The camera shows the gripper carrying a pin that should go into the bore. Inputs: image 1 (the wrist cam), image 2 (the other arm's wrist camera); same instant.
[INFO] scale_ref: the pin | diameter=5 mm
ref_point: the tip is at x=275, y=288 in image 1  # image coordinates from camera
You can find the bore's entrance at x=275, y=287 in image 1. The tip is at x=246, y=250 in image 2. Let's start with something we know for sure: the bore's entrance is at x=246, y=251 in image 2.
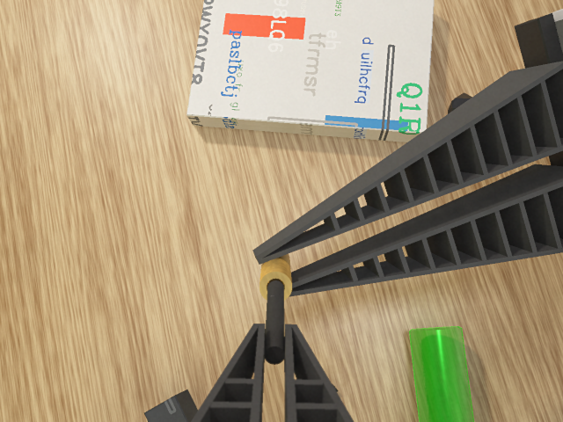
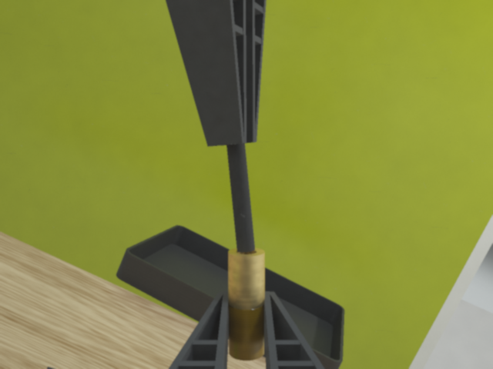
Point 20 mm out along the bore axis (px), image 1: x=275, y=312
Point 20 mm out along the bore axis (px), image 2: x=246, y=178
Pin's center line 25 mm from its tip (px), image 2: x=237, y=158
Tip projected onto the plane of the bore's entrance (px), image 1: x=275, y=287
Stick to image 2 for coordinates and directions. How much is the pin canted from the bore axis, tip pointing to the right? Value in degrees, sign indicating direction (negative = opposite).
6
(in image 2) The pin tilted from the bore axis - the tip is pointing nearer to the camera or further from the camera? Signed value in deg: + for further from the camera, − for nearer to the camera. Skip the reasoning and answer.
-2
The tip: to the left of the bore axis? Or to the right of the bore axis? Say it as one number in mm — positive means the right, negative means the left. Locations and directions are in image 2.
-0.1
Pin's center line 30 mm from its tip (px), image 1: x=274, y=340
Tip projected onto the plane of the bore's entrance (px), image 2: x=246, y=251
